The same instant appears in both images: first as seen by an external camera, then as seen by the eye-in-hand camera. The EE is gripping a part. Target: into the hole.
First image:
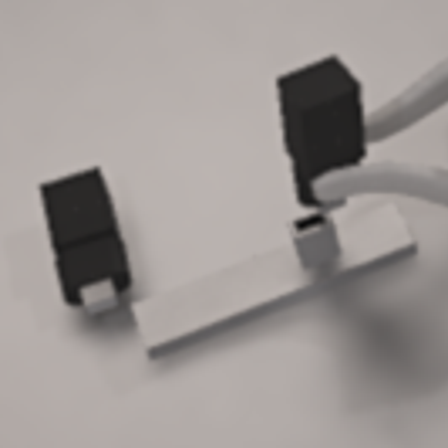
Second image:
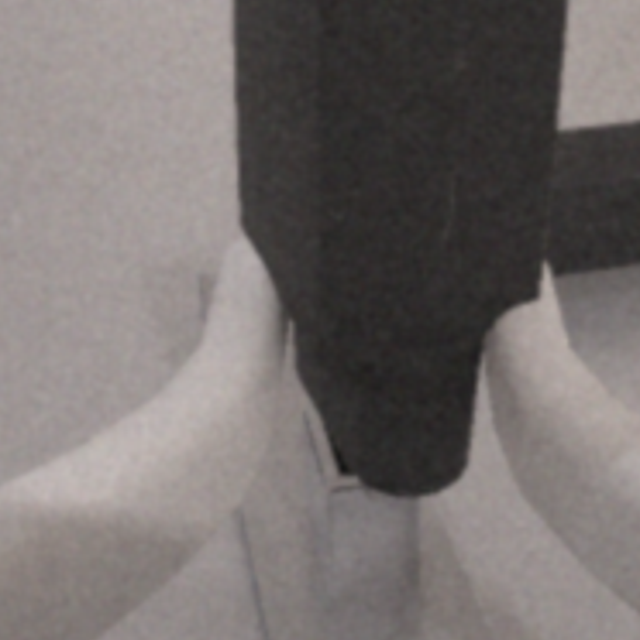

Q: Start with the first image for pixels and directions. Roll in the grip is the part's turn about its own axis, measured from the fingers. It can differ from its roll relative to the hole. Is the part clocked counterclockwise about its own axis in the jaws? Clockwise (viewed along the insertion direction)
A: yes
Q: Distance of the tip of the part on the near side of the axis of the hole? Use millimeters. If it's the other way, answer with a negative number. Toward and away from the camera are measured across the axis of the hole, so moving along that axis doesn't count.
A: -1
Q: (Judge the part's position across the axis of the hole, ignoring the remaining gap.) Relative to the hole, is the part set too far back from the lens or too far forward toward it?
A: Too far back from the lens, 1 mm.
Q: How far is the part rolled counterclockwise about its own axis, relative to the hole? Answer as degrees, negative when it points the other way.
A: 10
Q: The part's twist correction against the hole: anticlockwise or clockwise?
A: The twist correction is clockwise.
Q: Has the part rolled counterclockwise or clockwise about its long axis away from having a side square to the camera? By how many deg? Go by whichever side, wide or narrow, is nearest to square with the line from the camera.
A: Hard to tell from this view: probably between 8 degrees counterclockwise and 45 degrees counterclockwise. I'd look again from closer, or from another side.
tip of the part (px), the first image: [331, 205]
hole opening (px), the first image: [310, 221]
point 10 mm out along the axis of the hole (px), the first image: [304, 202]
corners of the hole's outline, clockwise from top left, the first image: [292, 221], [322, 209], [328, 222], [297, 234]
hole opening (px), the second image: [359, 441]
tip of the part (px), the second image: [376, 462]
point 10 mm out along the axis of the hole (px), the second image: [359, 369]
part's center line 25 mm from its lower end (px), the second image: [381, 271]
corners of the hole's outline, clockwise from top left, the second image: [318, 414], [378, 407], [403, 469], [339, 478]
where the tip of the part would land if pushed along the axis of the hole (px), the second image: [376, 491]
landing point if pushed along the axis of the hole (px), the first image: [333, 213]
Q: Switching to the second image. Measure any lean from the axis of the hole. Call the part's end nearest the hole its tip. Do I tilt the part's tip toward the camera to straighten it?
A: Yes.
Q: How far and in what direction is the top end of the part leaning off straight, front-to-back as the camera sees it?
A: 7° toward the camera
